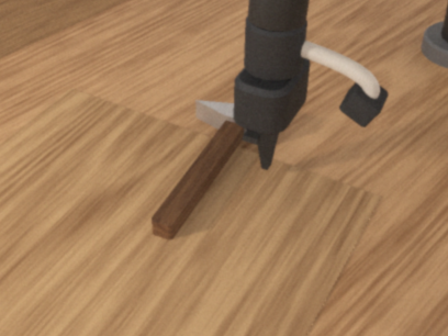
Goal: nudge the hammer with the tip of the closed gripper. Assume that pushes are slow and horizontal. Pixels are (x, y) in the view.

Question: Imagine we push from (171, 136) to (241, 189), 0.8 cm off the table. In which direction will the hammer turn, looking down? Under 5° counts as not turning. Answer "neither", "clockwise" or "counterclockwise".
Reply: counterclockwise
